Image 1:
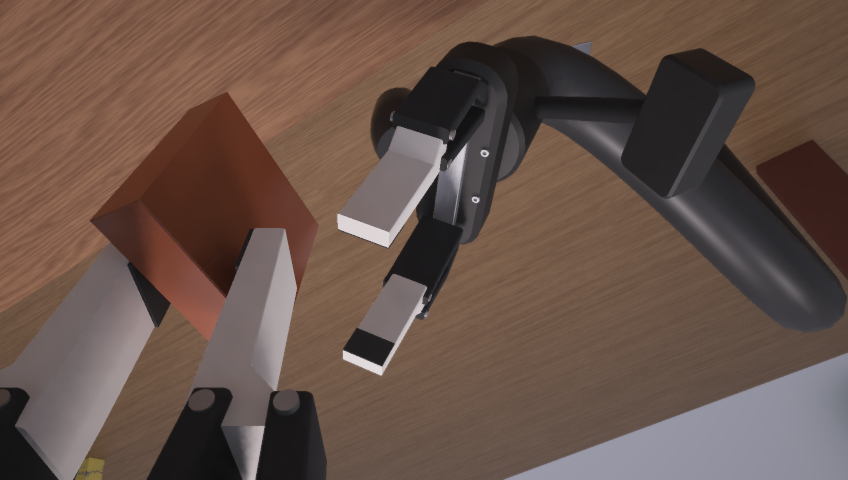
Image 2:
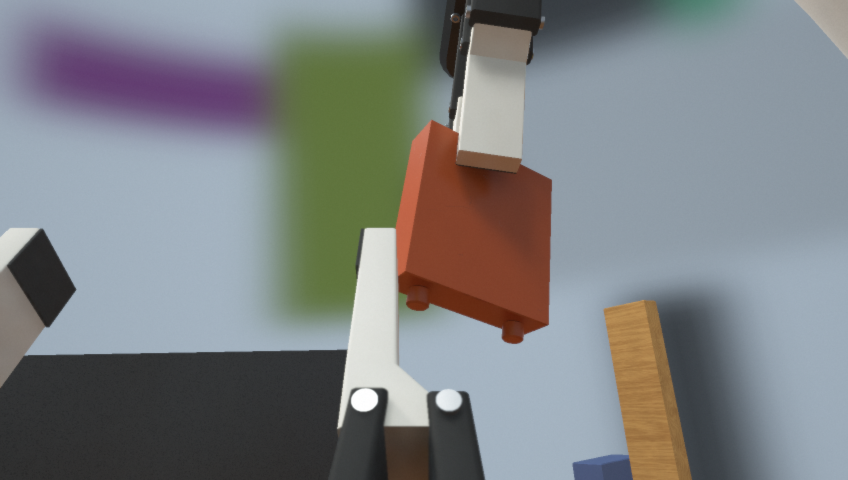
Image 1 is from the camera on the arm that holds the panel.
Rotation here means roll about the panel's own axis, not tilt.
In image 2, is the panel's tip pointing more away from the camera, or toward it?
Toward
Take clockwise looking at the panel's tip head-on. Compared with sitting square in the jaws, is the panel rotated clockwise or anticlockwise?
Clockwise
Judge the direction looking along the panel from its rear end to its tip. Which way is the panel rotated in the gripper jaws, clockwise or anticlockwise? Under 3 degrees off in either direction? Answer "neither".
Anticlockwise
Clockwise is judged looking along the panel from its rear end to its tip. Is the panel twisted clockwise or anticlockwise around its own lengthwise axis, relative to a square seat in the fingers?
Anticlockwise
